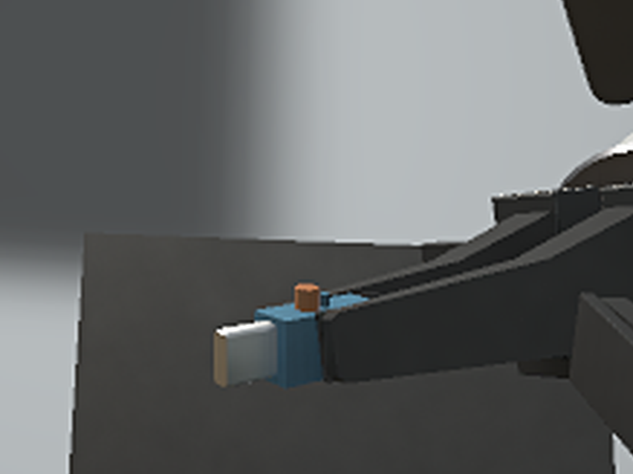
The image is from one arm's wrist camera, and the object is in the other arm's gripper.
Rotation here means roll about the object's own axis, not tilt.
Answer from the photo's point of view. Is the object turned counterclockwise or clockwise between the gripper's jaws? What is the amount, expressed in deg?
clockwise, 11°

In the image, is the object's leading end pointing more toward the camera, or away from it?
toward

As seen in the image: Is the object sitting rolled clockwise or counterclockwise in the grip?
clockwise

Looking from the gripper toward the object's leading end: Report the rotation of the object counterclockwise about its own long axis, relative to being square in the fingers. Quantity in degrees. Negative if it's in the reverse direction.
11
